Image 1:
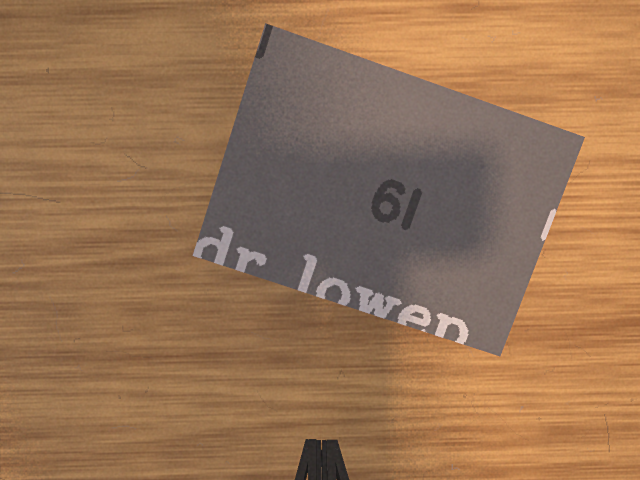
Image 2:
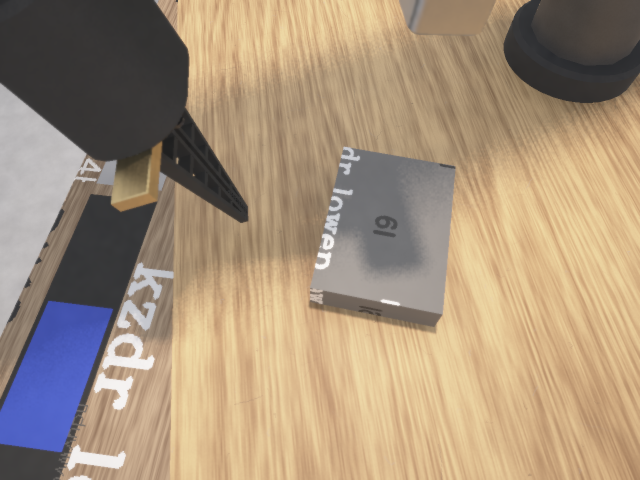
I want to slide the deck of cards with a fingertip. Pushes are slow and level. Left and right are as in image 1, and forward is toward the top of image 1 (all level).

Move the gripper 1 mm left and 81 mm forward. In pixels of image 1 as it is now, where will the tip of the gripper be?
(317, 170)

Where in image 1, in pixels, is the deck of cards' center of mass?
(382, 197)

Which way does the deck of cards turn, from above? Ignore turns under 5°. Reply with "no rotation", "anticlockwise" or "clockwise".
clockwise

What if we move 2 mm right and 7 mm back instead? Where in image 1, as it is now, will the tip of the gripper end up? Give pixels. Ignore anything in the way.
(328, 467)

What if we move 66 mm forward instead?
(321, 222)

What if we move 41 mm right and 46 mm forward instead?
(461, 293)
